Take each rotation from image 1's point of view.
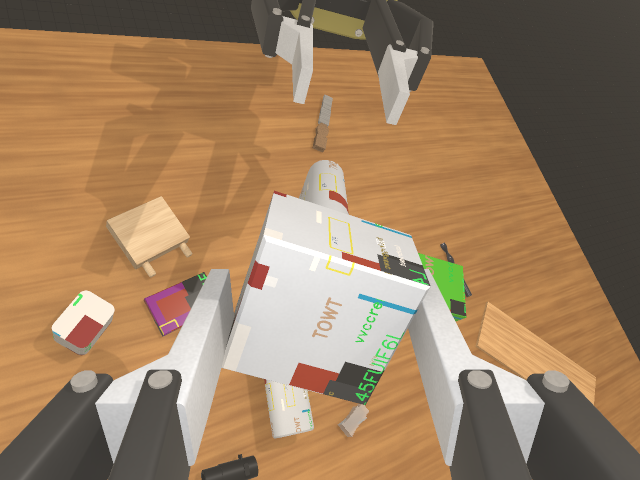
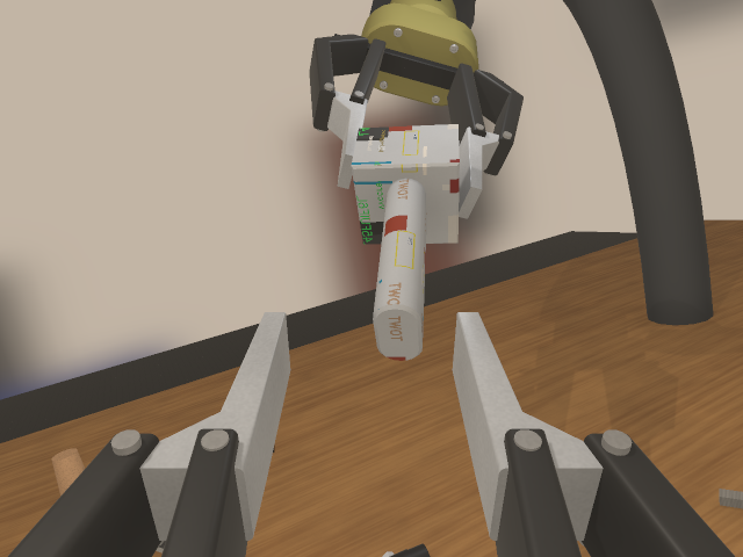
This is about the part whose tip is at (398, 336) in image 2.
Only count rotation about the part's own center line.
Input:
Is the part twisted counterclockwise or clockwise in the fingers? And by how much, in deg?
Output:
clockwise, 19 degrees
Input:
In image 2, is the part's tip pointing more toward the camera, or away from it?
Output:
toward
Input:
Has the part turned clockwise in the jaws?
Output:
yes
